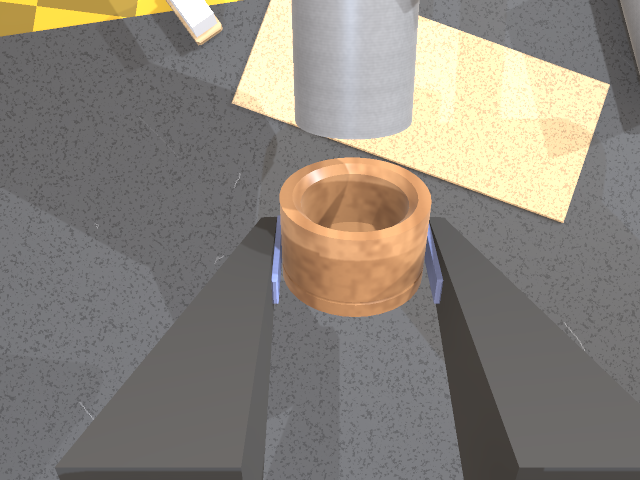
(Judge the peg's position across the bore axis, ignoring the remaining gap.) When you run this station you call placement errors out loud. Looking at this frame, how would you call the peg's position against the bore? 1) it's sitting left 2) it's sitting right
1
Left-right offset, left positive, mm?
1.1 mm
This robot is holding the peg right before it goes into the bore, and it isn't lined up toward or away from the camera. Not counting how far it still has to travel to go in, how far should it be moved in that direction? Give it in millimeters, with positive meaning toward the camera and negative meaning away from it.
-3.6 mm
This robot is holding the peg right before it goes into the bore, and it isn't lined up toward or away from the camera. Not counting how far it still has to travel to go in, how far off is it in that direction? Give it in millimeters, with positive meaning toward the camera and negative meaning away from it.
+3.6 mm
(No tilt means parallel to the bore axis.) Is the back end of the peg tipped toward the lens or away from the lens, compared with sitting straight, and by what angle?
Away from the lens, 8°
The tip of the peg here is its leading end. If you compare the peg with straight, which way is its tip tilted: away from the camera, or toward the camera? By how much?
Toward the camera, 8 degrees
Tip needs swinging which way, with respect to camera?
Away from the camera.
